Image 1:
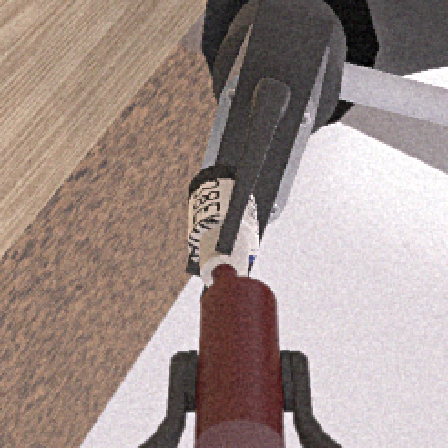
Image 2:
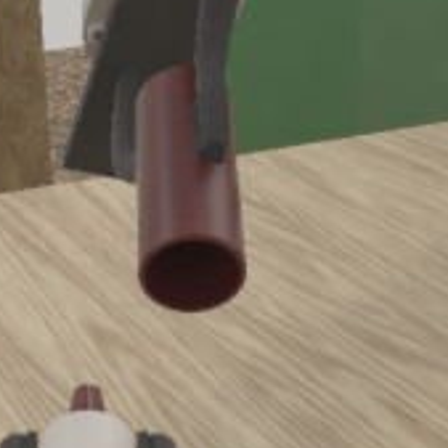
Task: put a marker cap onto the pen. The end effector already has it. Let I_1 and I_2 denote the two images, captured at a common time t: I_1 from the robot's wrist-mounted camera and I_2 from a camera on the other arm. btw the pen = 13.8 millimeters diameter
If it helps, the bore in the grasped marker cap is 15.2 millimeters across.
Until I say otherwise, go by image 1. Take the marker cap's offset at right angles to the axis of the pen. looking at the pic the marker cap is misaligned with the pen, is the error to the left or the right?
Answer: to the right

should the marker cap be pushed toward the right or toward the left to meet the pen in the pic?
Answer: toward the left

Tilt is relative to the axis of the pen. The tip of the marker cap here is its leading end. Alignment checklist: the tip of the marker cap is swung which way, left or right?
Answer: right

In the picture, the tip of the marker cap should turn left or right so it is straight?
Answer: left

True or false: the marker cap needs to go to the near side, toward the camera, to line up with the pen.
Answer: False

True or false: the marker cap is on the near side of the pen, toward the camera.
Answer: True
